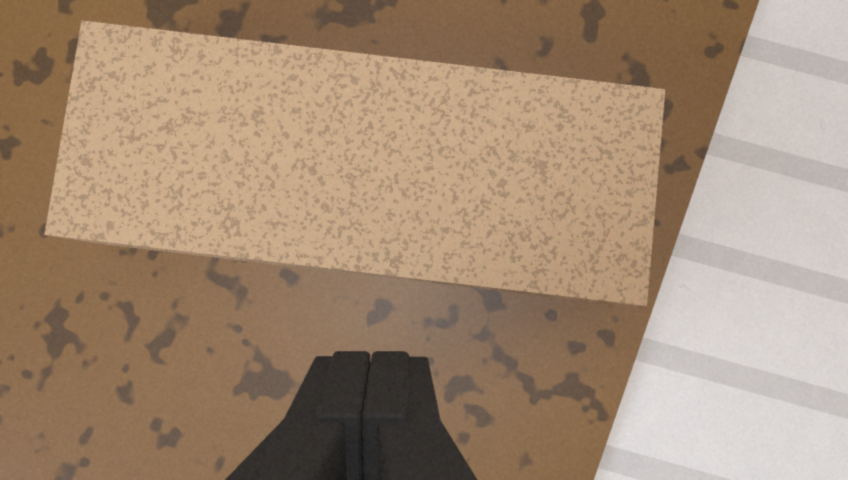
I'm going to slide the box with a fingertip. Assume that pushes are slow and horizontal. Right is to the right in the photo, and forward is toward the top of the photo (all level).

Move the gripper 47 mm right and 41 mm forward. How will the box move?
It slides, and turns counterclockwise by about 20° (seen from above).
